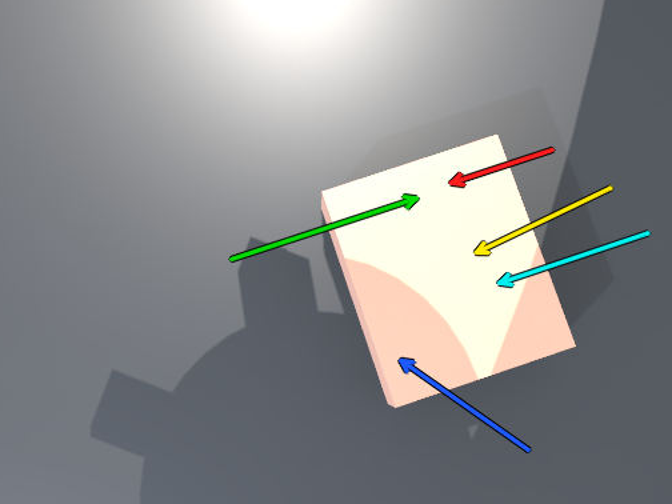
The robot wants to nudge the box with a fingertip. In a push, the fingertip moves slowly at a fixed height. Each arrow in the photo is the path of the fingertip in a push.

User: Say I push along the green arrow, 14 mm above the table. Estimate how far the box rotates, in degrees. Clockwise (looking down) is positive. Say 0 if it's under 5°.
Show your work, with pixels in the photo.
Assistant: The push goes from (231, 259) to (416, 198).
In the photo, it goes mostly right.
The center of mass is at (440, 273).
The push's line passes above the center of mass.
Pushing right, above the center of mass, turns it clockwise.
Answer: 37
